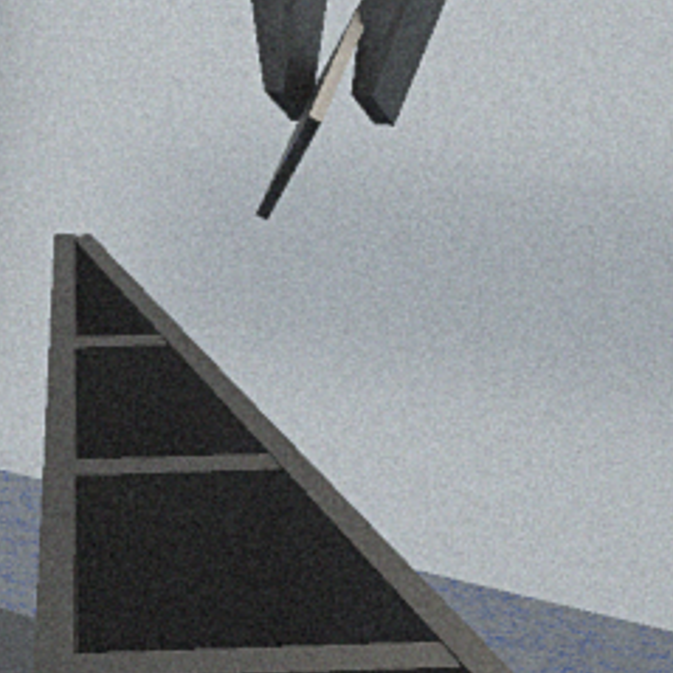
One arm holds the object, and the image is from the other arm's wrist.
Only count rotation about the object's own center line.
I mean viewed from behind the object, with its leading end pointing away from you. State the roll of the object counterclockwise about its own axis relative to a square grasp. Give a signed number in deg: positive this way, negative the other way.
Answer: +31

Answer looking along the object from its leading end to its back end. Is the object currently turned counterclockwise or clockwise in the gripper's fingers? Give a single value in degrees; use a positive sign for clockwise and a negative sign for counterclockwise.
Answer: +31

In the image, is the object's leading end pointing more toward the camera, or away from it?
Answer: toward
